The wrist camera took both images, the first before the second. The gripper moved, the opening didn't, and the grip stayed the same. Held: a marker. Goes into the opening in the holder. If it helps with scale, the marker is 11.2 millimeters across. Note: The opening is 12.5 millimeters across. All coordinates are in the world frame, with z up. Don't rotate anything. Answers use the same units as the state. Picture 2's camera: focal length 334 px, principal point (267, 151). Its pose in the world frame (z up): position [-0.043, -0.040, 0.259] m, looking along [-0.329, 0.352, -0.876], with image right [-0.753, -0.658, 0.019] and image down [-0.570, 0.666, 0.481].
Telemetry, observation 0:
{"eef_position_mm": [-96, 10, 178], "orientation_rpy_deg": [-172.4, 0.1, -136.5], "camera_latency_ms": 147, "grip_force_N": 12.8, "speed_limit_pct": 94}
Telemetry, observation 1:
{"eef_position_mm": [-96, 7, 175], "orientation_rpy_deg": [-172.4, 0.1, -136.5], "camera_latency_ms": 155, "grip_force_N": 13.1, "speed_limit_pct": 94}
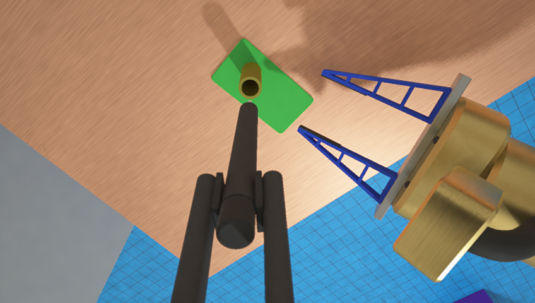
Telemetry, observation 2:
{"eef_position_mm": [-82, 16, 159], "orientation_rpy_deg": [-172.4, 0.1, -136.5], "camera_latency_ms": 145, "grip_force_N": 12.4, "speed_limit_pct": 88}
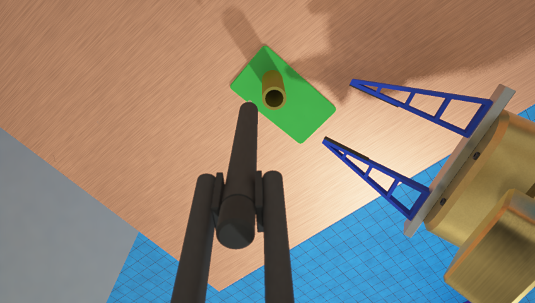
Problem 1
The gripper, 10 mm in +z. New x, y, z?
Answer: [-82, 16, 169]
